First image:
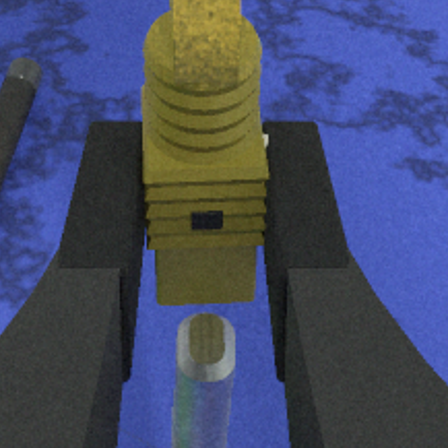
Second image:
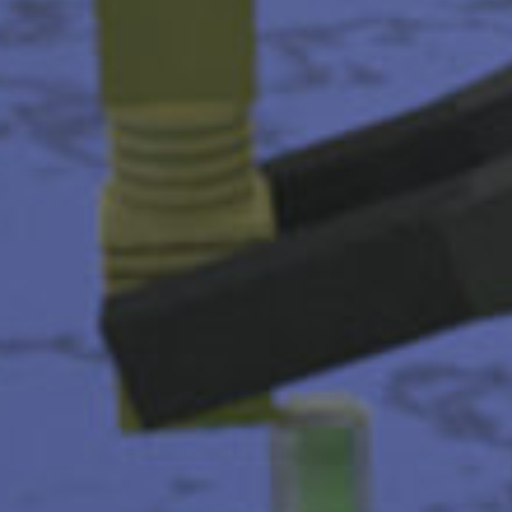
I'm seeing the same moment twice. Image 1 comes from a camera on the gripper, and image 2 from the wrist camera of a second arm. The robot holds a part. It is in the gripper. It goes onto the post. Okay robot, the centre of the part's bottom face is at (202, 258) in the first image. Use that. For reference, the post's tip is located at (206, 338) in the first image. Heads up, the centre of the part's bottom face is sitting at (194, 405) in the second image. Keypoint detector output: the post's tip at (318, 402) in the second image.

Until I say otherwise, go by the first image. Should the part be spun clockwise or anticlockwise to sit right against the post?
clockwise
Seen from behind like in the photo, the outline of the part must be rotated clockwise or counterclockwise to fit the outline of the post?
clockwise
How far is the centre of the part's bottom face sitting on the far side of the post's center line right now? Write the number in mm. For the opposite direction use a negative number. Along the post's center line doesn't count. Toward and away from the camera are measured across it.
+12.7
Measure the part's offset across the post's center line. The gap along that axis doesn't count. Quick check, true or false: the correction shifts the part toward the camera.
True
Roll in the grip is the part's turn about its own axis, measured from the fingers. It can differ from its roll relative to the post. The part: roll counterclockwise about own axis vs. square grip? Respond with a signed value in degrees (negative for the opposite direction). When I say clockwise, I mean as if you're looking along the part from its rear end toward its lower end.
+3
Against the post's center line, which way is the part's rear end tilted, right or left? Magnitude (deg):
left, 3 degrees
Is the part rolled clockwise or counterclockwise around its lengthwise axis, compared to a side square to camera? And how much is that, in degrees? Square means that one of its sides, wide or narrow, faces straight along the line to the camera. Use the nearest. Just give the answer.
counterclockwise, 3 degrees
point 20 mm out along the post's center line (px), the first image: (216, 218)
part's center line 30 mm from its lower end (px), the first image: (202, 71)
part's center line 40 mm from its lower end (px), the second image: (176, 38)
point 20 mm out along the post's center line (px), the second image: (312, 220)
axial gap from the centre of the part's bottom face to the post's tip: 0.5 mm
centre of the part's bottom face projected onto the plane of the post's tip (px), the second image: (194, 409)
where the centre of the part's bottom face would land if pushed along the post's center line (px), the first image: (202, 261)
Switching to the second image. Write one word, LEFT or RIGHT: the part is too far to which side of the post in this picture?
LEFT
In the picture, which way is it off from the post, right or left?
left
